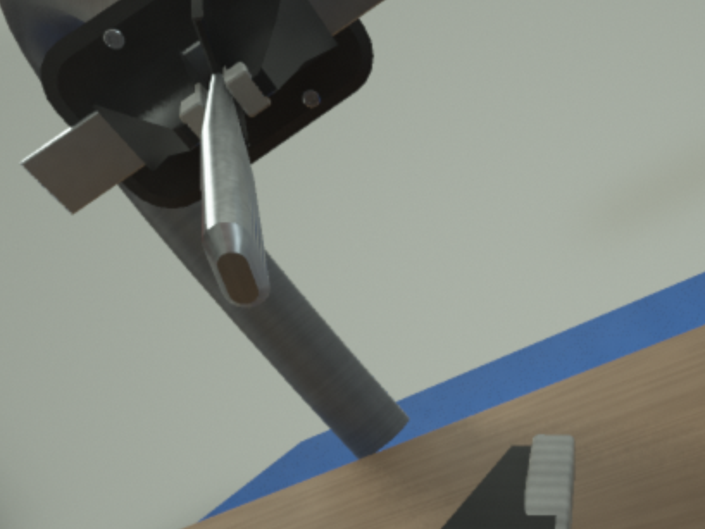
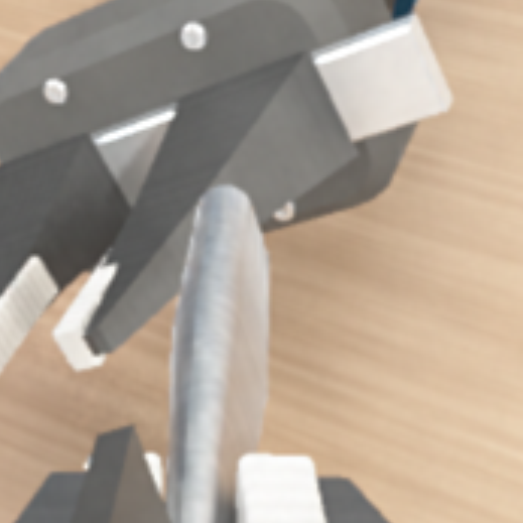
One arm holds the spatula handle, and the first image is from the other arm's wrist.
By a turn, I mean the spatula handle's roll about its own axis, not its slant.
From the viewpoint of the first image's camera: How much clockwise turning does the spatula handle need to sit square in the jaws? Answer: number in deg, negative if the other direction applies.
-21

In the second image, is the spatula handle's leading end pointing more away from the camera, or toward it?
away

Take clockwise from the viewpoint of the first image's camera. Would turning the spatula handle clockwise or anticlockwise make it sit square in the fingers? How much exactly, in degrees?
anticlockwise, 21 degrees
